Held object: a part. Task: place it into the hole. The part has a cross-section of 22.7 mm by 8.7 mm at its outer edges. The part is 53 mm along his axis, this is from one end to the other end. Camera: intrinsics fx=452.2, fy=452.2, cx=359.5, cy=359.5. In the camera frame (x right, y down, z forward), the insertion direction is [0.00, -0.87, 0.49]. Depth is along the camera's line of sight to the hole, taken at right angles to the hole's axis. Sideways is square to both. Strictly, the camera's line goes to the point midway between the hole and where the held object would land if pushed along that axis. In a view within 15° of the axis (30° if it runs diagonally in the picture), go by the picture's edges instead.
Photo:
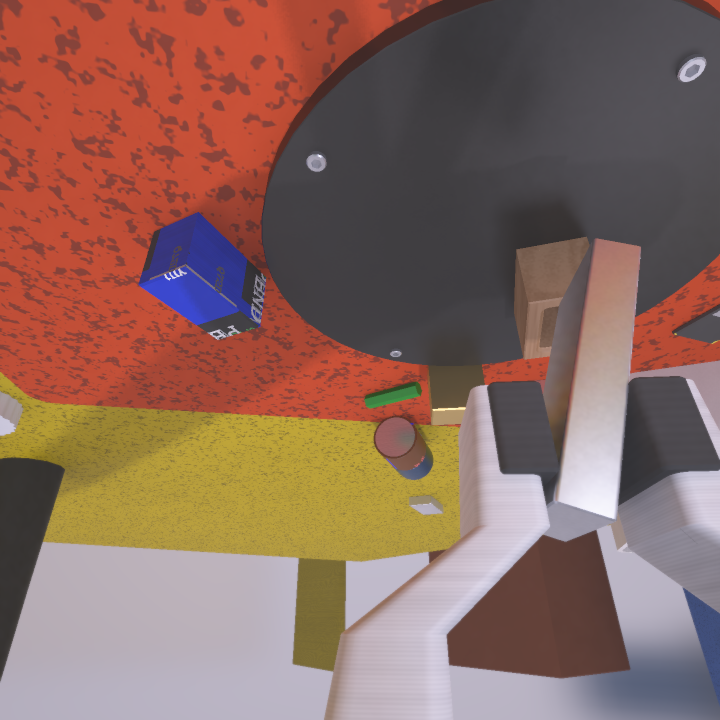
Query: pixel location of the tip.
(595, 278)
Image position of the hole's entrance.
(559, 330)
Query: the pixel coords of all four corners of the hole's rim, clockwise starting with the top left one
(545, 310), (583, 305), (572, 347), (539, 351)
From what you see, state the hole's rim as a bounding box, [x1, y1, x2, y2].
[539, 305, 583, 351]
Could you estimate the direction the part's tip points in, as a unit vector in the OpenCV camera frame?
[0.33, -0.84, 0.43]
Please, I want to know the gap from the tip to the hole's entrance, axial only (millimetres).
13 mm
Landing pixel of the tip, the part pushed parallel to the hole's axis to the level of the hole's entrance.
(581, 235)
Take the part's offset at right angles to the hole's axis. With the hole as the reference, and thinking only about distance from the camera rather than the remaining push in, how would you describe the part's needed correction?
Further from the camera
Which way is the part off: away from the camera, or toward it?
toward
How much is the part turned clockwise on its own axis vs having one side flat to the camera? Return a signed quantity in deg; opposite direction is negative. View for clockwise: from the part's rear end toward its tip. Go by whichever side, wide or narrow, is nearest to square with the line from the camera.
+15
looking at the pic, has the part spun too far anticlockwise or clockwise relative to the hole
clockwise
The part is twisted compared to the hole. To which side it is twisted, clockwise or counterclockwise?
Clockwise
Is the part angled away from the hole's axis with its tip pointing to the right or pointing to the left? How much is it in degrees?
Right, 18°
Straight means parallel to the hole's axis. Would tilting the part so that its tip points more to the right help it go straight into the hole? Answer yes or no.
no
